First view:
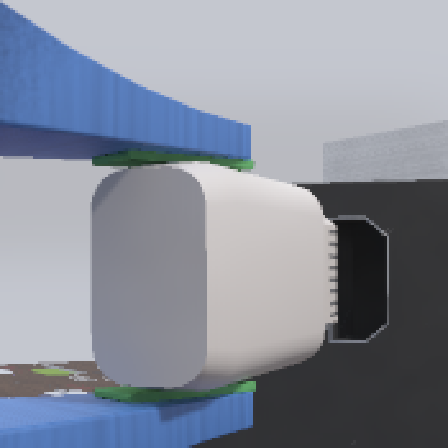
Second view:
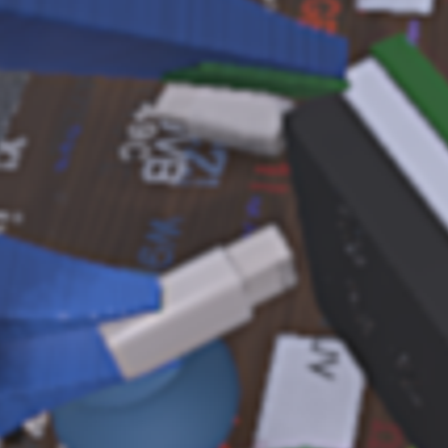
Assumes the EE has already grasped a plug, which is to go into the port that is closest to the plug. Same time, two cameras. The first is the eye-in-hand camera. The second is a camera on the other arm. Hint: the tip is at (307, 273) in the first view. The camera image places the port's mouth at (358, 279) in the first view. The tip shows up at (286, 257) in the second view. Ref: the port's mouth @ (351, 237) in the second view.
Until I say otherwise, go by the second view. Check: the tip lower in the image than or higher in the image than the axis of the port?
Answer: higher
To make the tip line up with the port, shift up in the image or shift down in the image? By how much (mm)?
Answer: down, 3.0 mm
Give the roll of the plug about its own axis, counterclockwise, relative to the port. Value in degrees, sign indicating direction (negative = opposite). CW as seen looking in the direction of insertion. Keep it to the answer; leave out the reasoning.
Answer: 0.1
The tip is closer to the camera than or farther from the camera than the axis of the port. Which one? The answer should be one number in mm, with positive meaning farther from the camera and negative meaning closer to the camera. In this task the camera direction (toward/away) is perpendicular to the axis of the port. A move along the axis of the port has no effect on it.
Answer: 0.9
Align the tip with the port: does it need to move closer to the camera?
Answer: yes
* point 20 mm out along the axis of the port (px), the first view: (323, 280)
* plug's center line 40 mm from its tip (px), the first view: (190, 276)
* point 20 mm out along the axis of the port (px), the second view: (281, 272)
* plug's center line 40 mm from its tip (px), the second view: (144, 330)
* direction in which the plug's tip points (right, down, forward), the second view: [0.85, -0.45, 0.29]
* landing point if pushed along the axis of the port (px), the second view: (344, 227)
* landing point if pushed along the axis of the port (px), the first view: (339, 273)
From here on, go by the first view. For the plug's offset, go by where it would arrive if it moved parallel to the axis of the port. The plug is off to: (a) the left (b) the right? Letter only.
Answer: a
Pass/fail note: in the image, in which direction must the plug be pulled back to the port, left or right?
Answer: Right
